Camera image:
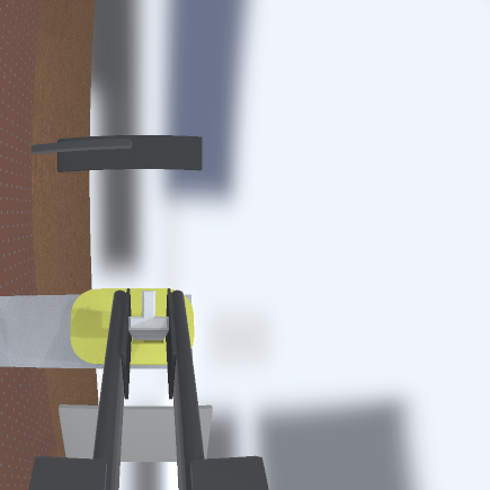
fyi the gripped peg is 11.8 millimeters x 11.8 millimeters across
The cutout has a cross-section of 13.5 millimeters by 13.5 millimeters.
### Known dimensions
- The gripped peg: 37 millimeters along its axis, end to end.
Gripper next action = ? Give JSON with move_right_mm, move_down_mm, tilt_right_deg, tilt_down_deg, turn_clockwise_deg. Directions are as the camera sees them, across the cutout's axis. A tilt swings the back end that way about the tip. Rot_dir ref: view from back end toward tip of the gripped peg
{"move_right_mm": -0.3, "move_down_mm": -0.5, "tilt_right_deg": 0, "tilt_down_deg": 0, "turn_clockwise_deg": 0}
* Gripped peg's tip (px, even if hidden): (148, 325)
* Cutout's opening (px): (147, 327)

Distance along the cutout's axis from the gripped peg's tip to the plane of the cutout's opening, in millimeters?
Unclear from nearly end-on: probably 3 to 19 mm. A side view would help.
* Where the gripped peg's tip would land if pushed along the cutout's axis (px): (148, 328)
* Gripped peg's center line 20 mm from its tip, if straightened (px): (149, 318)
